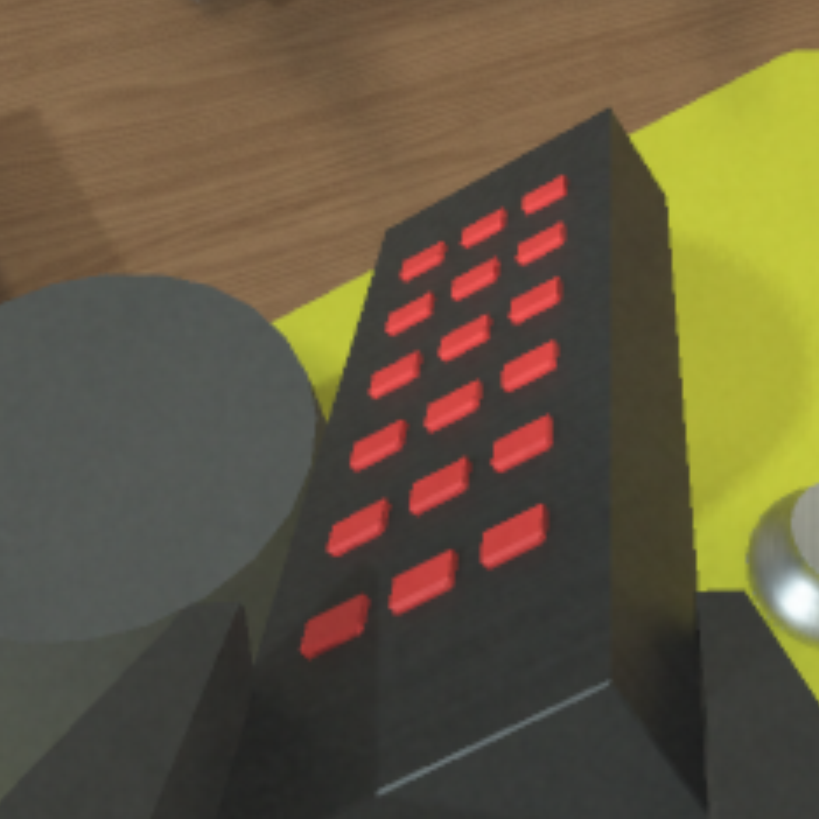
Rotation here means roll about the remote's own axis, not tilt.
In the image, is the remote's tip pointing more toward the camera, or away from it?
away

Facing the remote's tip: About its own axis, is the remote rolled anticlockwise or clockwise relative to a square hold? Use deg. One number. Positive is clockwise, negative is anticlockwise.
29.4

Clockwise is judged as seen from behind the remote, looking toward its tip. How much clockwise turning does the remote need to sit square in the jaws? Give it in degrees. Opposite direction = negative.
29.4
